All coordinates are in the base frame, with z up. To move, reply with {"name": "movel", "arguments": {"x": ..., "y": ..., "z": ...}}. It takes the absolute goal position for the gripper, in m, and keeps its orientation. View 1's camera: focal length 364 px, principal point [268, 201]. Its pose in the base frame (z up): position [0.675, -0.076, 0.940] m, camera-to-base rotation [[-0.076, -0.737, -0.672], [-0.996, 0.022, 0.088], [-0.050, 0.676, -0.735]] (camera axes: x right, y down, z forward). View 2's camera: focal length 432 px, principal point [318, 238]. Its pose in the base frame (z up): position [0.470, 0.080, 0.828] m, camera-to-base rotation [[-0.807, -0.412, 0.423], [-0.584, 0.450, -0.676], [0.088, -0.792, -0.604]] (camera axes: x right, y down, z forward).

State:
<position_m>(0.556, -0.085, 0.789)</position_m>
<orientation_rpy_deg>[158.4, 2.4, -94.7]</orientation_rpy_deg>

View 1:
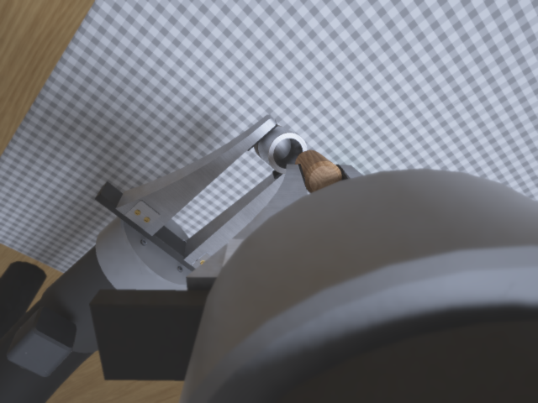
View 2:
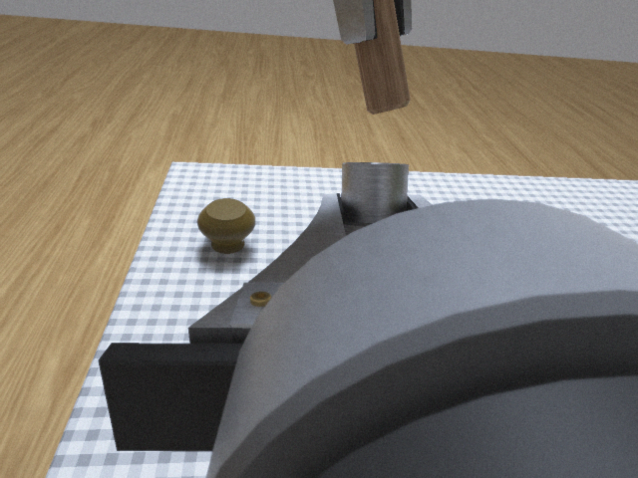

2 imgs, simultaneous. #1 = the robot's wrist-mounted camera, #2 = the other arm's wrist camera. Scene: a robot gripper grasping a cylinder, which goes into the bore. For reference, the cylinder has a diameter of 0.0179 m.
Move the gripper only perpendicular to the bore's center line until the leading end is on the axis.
{"name": "movel", "arguments": {"x": 0.559, "y": -0.080, "z": 0.790}}
